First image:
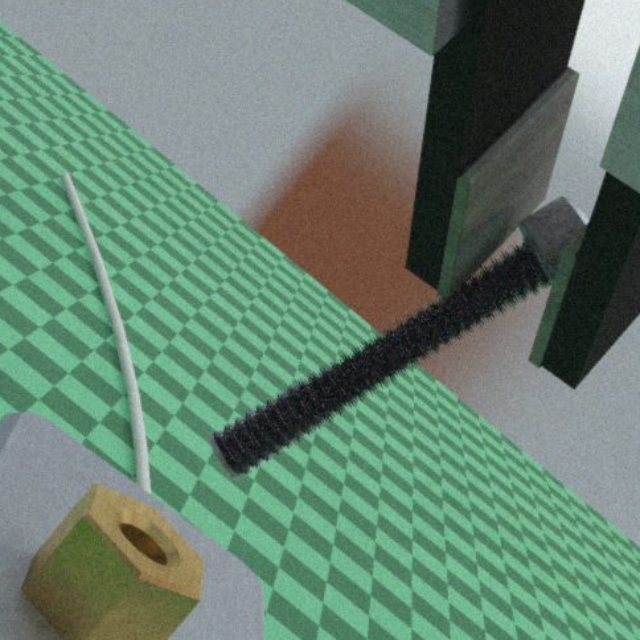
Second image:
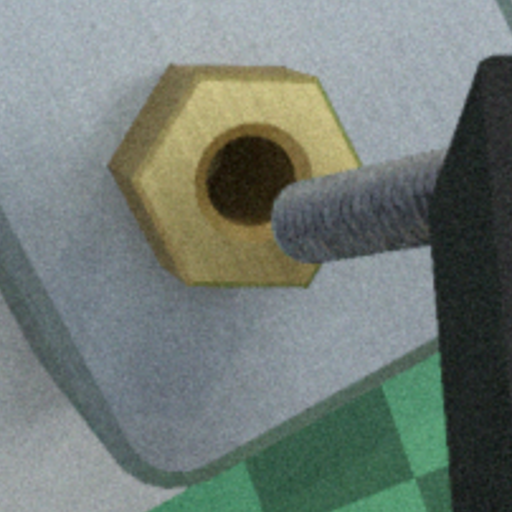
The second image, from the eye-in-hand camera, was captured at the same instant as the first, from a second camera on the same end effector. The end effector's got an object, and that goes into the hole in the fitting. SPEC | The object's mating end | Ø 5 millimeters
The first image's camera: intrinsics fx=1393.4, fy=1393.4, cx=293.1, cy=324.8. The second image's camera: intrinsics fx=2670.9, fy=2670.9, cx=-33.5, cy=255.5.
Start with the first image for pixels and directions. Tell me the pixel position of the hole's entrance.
(148, 538)
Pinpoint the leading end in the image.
(222, 458)
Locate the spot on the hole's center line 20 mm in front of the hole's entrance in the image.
(286, 374)
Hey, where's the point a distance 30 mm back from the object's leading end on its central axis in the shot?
(512, 278)
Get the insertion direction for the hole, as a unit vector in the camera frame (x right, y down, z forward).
[-0.63, 0.75, 0.20]
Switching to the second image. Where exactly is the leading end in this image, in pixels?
(306, 222)
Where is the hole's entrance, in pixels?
(254, 182)
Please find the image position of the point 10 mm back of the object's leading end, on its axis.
(395, 205)
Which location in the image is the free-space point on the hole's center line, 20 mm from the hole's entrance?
(332, 222)
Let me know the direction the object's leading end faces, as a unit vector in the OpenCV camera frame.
[-0.36, 0.08, 0.93]
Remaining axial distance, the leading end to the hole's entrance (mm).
10.7 mm
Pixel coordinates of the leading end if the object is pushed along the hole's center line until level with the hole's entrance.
(266, 201)
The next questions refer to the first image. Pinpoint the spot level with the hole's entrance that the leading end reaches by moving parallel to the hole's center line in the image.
(148, 545)
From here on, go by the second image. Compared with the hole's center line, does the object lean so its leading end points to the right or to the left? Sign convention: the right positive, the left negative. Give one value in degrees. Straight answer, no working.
-15
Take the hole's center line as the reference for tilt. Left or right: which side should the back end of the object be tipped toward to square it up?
Left
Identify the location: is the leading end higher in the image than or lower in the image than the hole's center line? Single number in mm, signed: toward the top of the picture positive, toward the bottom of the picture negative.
-1.2
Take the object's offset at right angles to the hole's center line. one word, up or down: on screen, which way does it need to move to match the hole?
up
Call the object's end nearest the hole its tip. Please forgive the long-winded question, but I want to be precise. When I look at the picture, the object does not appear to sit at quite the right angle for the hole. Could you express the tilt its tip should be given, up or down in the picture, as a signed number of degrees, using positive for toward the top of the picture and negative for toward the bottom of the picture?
+12°
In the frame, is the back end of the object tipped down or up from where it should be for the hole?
up
